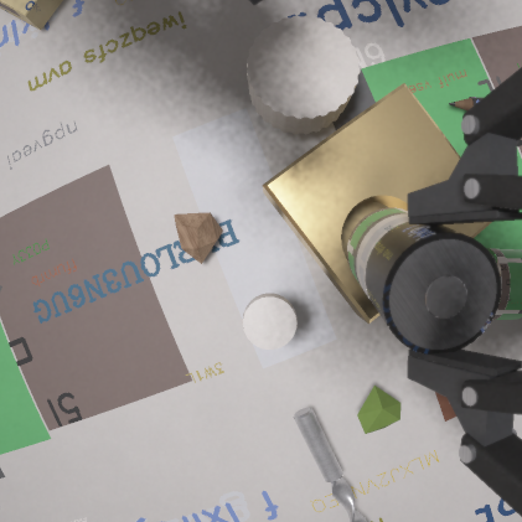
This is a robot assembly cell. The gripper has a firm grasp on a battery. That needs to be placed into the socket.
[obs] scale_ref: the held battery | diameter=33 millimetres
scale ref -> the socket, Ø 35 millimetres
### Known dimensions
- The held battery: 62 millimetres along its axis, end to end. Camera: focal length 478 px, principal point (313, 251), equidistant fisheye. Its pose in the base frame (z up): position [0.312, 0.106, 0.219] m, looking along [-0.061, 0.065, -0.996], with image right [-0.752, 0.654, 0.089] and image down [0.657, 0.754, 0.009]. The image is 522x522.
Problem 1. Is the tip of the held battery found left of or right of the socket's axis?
Left
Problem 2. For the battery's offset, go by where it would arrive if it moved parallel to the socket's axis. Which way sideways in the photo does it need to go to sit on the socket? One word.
right
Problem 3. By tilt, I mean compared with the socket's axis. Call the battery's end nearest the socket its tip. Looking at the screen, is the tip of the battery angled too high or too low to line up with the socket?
Too high
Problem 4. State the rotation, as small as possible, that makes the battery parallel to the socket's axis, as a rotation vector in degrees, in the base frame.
[8, -7, 0]
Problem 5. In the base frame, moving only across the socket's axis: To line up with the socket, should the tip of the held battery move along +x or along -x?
-x
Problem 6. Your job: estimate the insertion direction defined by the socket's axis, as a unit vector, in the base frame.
[0.00, 0.00, -1.00]
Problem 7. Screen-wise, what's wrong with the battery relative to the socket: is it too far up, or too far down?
It's too far down on the screen.
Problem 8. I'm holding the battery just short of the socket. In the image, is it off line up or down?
down
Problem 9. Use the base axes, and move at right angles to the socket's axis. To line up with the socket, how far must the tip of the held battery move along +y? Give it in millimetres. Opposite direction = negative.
-3.3
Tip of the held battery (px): (389, 250)
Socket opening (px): (383, 237)
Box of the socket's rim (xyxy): [341, 195, 424, 280]
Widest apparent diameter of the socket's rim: 86 px
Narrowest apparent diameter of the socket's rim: 82 px
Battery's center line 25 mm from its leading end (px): (407, 265)
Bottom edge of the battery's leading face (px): (387, 293)
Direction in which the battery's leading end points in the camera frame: [-0.08, -0.19, 0.98]
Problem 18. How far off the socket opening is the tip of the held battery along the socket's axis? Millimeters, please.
Hard to tell when looking along the axis: about 5 to 25 mm. A look from the side would settle it.
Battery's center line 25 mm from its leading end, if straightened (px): (408, 251)
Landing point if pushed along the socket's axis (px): (381, 250)
